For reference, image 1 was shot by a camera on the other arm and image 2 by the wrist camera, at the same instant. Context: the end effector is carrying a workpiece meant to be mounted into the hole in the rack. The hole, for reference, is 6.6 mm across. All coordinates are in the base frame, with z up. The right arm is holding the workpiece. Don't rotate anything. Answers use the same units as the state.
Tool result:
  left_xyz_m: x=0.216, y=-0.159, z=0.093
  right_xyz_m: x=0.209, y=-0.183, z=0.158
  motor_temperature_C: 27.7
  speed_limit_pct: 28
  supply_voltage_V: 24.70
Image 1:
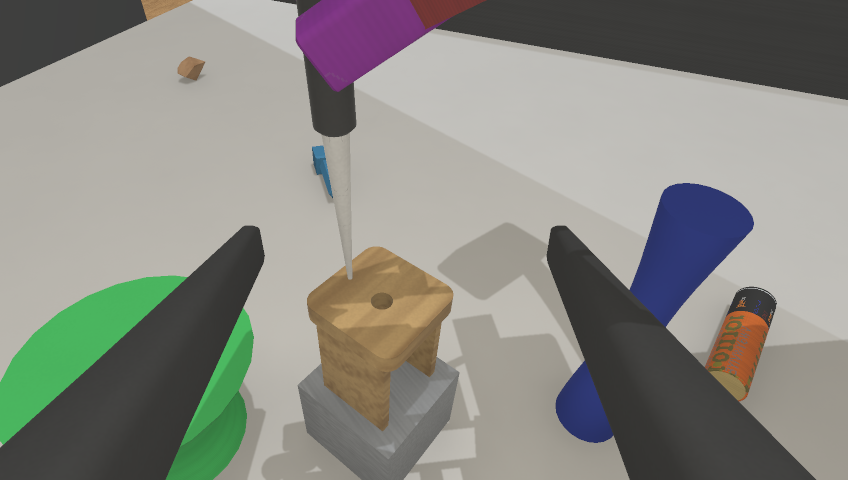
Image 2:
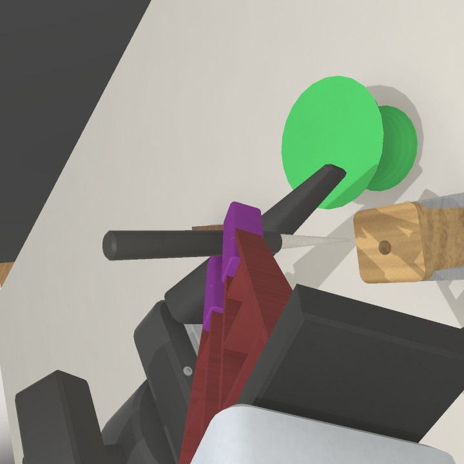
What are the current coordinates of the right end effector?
x=0.209, y=-0.183, z=0.158
